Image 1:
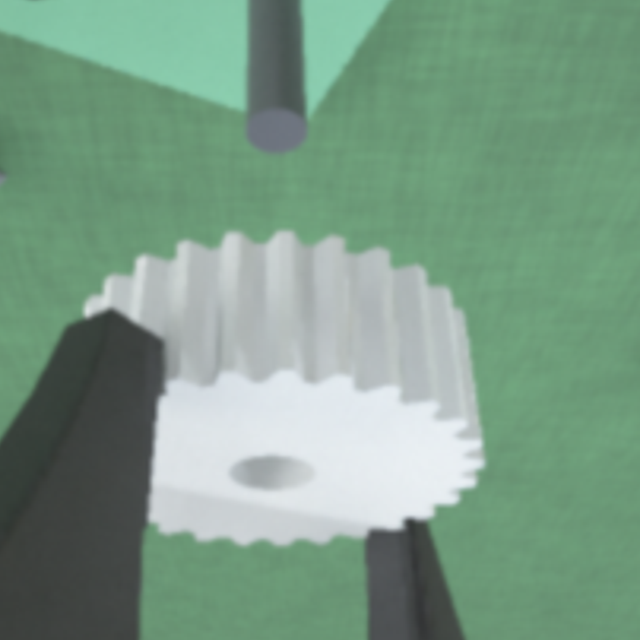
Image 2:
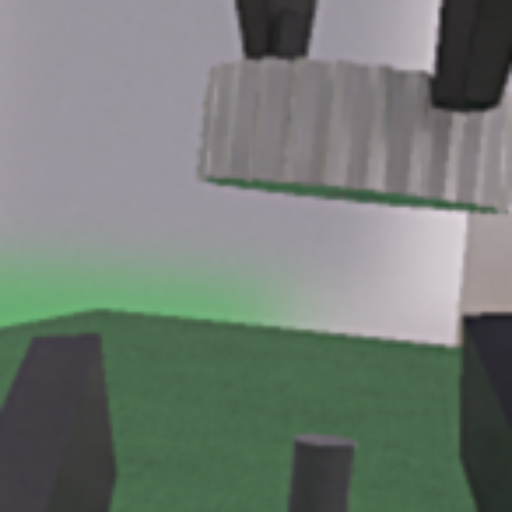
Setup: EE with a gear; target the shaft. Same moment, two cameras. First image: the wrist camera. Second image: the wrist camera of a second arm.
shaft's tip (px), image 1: (276, 131)
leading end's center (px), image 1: (272, 347)
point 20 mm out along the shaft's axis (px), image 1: (277, 250)
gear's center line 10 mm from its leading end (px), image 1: (272, 429)
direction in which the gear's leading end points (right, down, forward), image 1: [0.00, -0.80, 0.61]
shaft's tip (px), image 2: (324, 439)
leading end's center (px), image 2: (353, 196)
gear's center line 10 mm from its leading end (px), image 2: (361, 122)
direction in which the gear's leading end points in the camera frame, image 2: [-0.10, 0.99, 0.10]
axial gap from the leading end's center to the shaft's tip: 33.4 mm
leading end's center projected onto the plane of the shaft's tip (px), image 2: (330, 439)
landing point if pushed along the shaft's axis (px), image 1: (271, 134)
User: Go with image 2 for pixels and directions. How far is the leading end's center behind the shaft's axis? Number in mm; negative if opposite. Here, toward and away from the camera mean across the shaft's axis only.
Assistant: +0.5
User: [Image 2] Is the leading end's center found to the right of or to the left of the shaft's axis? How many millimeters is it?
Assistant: right, 0.7 mm
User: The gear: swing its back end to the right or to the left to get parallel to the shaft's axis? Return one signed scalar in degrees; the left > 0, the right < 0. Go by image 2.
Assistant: +1
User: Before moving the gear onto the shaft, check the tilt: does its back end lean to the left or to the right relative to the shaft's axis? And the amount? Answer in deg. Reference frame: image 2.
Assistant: right, 1 degree
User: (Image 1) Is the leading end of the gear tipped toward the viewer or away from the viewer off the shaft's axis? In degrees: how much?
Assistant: toward, 1 degree
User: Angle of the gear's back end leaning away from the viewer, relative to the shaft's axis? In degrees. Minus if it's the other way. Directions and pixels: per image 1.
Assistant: +1
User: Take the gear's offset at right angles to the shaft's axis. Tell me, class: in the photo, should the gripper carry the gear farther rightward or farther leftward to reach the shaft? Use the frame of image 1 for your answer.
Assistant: It should carry it farther rightward.
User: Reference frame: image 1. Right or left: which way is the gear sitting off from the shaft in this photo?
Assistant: left
